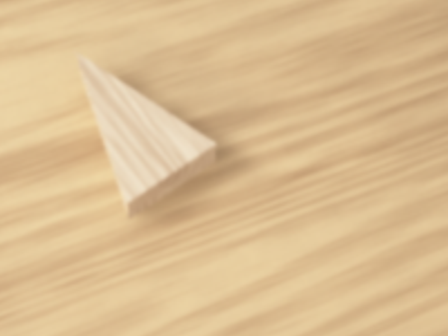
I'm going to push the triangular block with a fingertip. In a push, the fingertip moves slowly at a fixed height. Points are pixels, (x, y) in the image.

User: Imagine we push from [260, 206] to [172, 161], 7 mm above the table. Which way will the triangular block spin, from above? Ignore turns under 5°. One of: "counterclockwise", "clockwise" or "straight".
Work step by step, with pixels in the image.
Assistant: In the image, it goes mostly left.
The center of mass is at [139, 140].
The push's line passes through the center of mass.
Pushing left, through the center of mass, slides it with almost no turn.
Answer: straight
